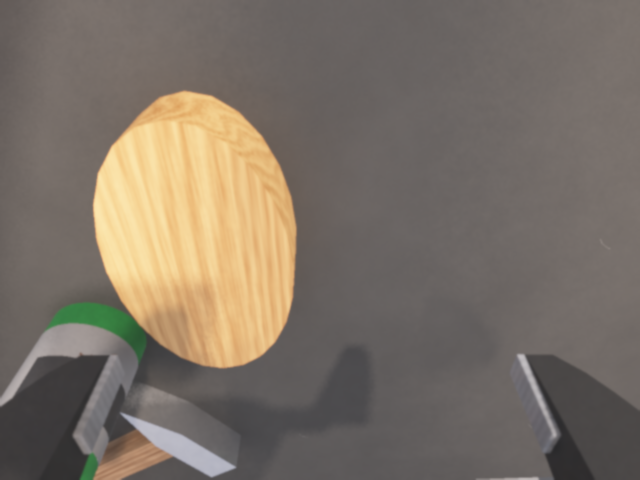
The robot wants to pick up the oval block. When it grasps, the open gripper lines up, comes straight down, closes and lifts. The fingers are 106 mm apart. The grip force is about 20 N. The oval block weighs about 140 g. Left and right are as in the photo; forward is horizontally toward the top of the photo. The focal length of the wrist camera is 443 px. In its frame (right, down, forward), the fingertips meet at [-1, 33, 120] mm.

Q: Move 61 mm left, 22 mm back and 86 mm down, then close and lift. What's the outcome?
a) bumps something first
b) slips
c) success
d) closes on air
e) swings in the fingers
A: c

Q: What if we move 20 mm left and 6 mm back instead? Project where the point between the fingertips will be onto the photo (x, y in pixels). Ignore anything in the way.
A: [245, 375]

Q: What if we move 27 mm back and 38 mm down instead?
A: [317, 325]

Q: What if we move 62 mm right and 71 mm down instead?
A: [473, 216]
